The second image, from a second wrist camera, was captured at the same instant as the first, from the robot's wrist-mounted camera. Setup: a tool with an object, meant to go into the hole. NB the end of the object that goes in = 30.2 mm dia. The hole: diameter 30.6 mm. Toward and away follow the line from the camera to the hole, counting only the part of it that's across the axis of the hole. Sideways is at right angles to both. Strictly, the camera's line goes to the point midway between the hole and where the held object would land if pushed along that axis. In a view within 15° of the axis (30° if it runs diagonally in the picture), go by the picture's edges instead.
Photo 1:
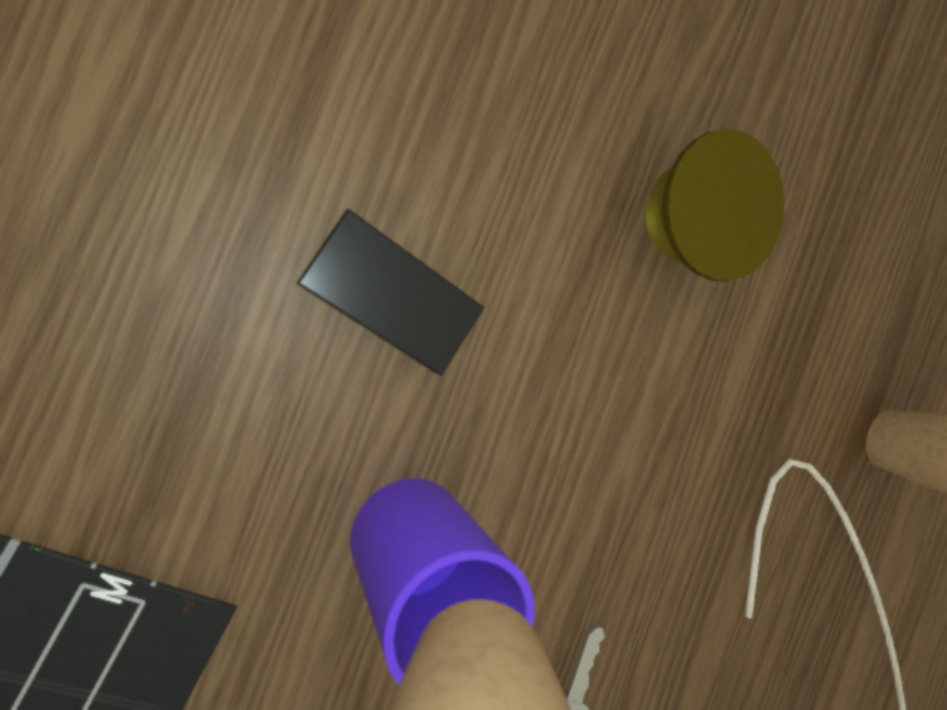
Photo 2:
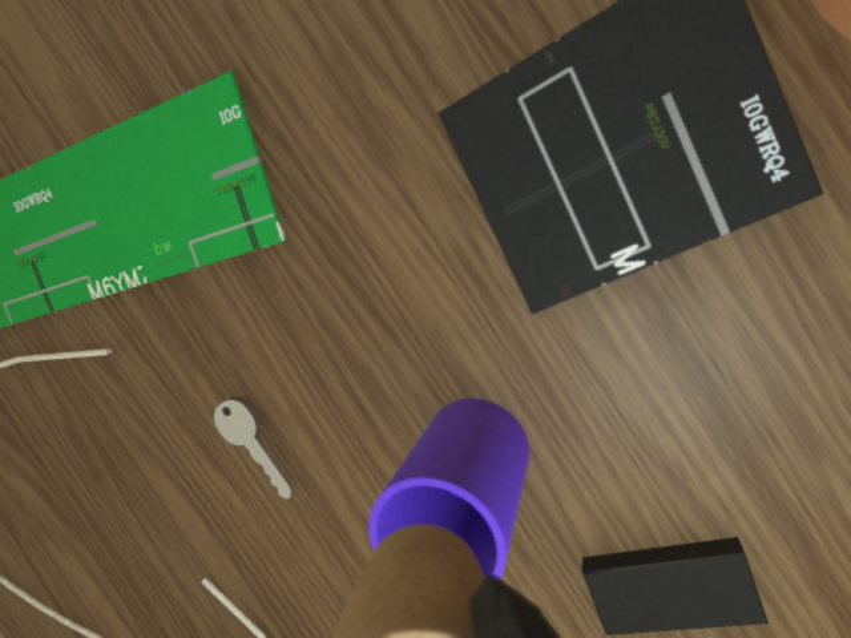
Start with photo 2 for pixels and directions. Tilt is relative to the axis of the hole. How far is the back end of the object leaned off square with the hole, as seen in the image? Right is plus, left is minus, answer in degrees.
11°
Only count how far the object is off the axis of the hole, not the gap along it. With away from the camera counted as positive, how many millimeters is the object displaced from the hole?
-1 mm
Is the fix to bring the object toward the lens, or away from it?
Away from the lens, 1 mm.
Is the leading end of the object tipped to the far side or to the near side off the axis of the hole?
Far side
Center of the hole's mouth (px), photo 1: (462, 627)
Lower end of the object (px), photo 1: (479, 664)
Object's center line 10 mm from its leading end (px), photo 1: (479, 696)
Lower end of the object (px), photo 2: (423, 582)
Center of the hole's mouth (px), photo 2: (434, 542)
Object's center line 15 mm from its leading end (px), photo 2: (422, 625)
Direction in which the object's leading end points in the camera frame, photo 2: [0.01, -0.01, 1.00]
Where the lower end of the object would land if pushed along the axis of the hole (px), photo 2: (440, 541)
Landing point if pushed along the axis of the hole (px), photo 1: (456, 625)
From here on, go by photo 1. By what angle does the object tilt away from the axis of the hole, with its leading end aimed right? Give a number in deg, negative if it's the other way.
15
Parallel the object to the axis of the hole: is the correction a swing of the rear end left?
No
